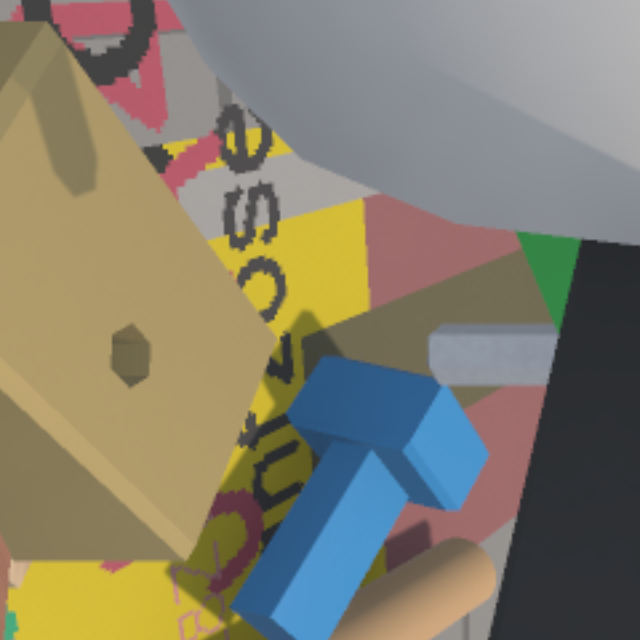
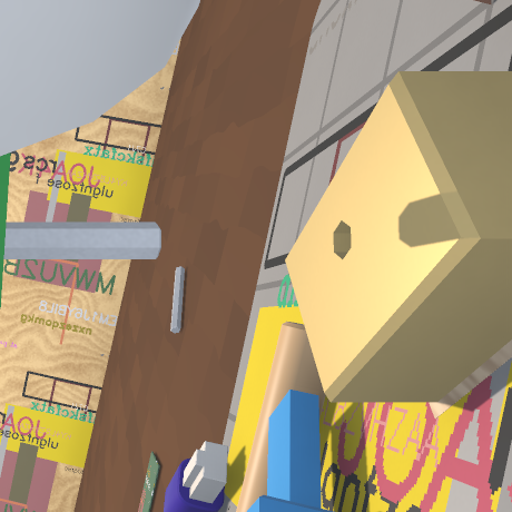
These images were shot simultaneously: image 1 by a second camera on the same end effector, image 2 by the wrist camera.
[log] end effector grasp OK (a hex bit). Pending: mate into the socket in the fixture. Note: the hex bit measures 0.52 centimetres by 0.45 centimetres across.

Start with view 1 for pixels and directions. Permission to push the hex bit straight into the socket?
Yes. It's lined up and straight, so slide it straight in.
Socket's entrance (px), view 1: (131, 355)
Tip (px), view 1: (437, 354)
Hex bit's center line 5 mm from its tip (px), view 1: (497, 354)
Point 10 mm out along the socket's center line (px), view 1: (250, 355)
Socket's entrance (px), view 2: (342, 239)
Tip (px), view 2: (157, 240)
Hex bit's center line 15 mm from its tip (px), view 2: (49, 240)
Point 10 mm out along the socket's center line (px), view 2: (269, 239)
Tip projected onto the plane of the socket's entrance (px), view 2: (342, 240)
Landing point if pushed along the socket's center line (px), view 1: (131, 354)
